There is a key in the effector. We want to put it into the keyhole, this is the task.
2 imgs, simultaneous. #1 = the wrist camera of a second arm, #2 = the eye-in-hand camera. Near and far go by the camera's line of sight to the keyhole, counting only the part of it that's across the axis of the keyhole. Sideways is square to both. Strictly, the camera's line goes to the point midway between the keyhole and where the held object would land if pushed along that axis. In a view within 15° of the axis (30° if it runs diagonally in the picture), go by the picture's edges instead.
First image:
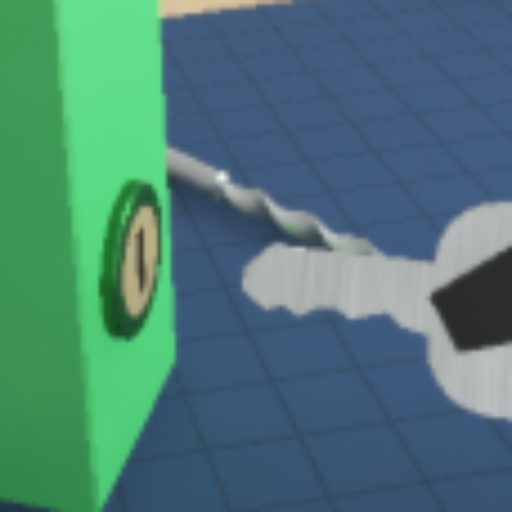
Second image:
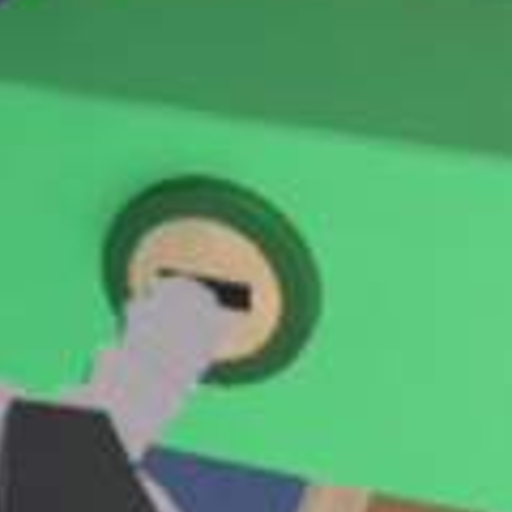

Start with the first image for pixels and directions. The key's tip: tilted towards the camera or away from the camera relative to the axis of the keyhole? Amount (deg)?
Towards, 2°
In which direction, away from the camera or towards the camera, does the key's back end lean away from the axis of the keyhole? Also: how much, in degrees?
Away, 2°
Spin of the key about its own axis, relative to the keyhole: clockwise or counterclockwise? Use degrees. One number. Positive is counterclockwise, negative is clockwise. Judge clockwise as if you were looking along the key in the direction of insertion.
-27
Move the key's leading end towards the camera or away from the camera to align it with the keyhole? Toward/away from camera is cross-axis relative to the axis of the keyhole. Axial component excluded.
Away
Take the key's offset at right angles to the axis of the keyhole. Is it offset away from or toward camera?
Toward
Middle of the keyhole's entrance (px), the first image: (140, 260)
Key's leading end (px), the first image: (245, 278)
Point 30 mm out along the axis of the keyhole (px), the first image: (366, 289)
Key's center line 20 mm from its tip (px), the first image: (412, 298)
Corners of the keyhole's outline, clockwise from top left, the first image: (142, 224), (145, 284), (138, 296), (135, 236)
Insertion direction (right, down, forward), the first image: [-0.93, -0.08, 0.35]
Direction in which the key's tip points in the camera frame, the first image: [-0.95, -0.07, 0.32]
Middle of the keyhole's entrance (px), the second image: (204, 290)
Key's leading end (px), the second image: (192, 293)
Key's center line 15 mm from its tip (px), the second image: (115, 393)
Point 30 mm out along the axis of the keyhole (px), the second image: (62, 466)
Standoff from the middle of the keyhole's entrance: 17 mm
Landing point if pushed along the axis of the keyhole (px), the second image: (264, 202)
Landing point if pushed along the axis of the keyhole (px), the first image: (114, 261)
